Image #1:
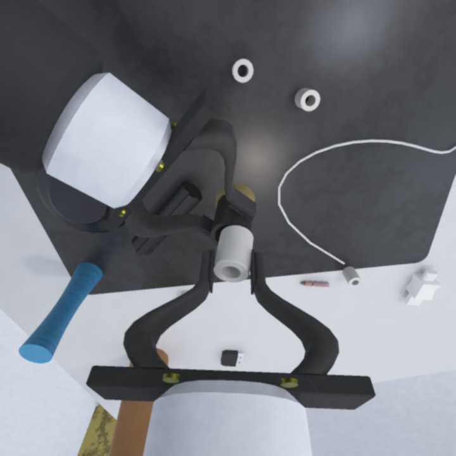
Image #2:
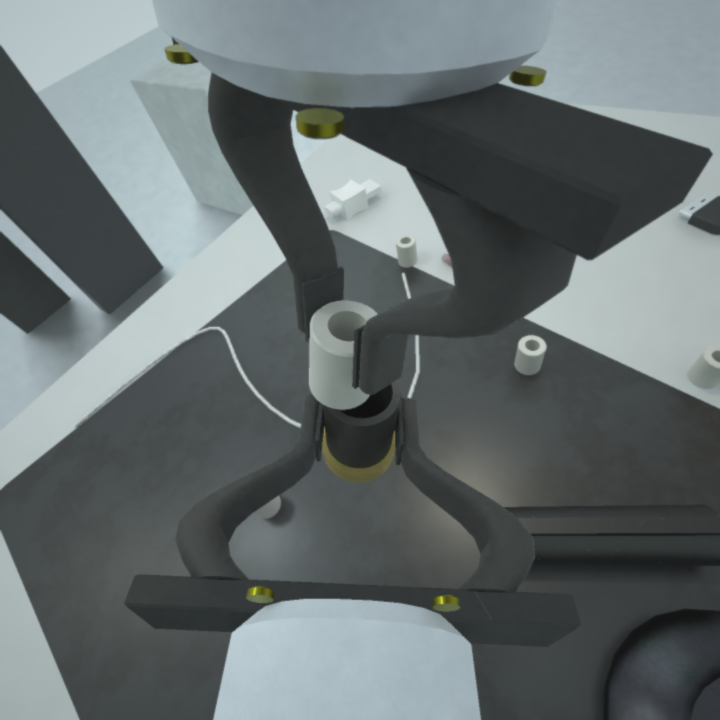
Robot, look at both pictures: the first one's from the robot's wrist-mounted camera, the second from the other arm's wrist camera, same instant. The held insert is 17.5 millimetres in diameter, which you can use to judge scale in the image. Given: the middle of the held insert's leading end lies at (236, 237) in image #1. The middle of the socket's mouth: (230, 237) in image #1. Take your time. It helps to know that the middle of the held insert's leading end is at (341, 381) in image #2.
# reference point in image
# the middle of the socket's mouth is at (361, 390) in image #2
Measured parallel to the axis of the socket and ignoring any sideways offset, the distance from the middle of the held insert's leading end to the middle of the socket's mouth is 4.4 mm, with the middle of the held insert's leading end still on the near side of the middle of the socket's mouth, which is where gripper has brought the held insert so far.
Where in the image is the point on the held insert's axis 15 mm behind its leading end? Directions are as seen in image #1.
(233, 259)
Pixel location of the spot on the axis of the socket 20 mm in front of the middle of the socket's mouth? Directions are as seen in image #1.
(227, 264)
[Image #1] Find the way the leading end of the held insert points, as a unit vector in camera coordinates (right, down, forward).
[0.14, -0.70, 0.70]
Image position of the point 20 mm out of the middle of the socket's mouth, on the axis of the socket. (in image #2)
(363, 345)
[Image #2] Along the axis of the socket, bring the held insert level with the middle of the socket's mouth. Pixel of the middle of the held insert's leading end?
(341, 390)
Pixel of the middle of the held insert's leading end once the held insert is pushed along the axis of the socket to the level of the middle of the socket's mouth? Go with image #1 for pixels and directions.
(237, 231)
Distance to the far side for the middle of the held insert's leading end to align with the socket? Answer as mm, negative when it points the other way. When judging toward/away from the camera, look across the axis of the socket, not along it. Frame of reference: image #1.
+4.7
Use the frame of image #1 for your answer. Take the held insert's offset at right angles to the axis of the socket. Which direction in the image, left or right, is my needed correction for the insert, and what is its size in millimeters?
Left, 3.3 mm
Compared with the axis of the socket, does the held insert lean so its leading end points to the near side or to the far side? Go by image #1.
Near side
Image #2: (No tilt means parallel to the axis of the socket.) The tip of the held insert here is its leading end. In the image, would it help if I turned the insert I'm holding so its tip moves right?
Yes
